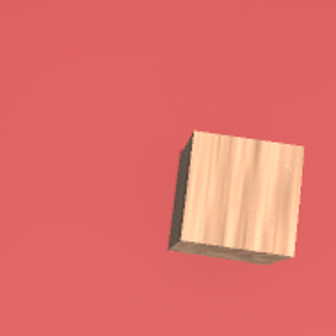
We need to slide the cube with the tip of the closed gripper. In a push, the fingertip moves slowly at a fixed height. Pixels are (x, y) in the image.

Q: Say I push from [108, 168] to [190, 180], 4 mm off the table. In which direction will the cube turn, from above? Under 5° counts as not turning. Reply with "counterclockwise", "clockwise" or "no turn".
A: clockwise
